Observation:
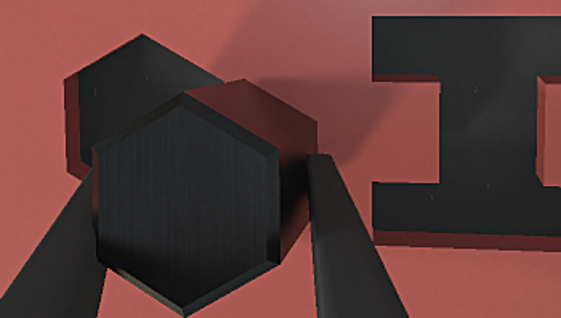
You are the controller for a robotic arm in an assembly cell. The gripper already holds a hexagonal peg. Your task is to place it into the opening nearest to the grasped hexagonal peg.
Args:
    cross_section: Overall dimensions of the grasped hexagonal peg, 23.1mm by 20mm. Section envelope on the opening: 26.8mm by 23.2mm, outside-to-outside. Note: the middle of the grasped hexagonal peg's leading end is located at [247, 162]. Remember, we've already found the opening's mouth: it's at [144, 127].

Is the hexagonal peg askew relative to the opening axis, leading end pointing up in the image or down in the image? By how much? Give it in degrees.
Down, 8 degrees
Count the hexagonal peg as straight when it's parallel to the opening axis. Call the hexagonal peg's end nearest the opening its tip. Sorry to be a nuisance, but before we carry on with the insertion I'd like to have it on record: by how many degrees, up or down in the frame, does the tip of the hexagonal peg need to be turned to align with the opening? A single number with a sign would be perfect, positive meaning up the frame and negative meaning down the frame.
+8°
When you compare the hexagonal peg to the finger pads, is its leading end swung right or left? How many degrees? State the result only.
Right, 11 degrees
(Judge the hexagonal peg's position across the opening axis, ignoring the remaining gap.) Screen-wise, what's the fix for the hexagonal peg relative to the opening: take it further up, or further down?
Take it further up on the screen.
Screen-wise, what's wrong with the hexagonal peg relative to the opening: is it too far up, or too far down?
It's too far down on the screen.
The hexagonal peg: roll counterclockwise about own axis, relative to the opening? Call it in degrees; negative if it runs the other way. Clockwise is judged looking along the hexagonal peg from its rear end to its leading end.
+1
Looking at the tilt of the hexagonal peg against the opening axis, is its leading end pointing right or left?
Right
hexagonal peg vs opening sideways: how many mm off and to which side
15 mm, right
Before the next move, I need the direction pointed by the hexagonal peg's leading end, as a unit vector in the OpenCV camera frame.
[0.18, 0.04, 0.98]
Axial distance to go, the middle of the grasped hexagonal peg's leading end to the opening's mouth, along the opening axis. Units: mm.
1 mm
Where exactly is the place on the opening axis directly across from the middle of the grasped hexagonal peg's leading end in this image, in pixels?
[141, 130]
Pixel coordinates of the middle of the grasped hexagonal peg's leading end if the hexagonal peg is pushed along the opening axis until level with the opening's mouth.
[248, 159]
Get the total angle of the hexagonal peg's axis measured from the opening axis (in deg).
8 degrees
